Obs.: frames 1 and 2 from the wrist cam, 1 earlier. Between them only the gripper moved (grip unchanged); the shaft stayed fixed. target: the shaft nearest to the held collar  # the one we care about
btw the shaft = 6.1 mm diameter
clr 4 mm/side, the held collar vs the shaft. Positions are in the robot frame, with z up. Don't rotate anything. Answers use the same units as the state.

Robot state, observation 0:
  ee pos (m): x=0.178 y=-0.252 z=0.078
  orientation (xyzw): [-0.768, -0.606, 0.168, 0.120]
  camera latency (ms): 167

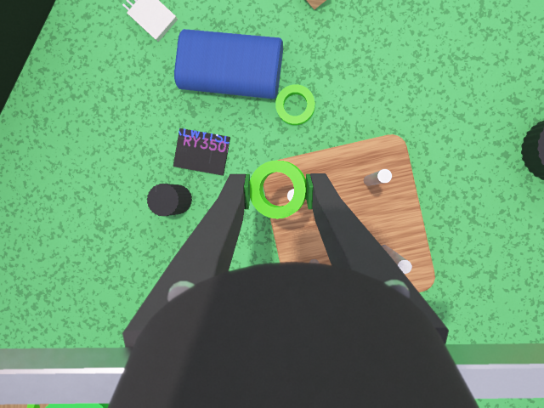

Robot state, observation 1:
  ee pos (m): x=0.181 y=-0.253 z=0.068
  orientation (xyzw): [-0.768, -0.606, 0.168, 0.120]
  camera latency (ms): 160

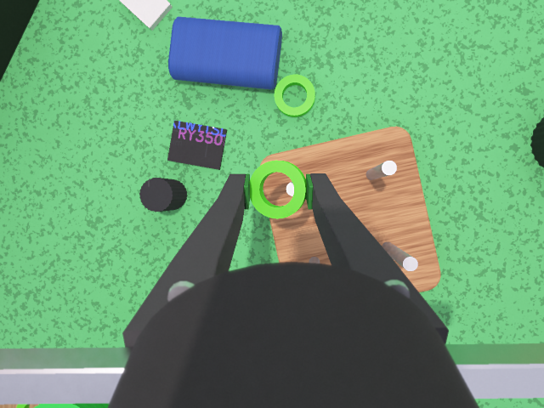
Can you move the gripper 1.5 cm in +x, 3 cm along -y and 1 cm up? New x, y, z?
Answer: x=0.196 y=-0.283 z=0.078
